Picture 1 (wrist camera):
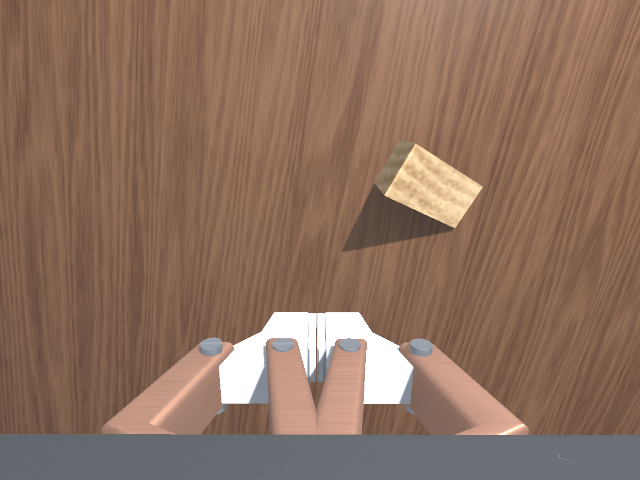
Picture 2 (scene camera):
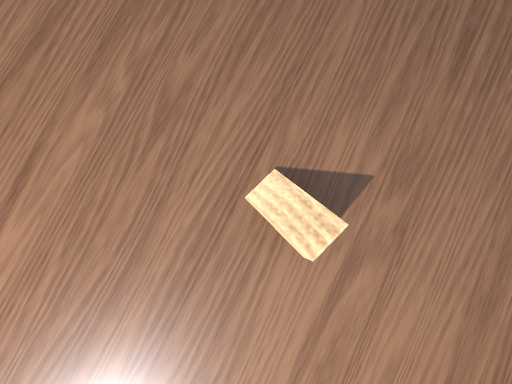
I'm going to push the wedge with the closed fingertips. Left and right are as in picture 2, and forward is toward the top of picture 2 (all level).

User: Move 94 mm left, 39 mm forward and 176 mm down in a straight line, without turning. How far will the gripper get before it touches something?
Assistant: All the way
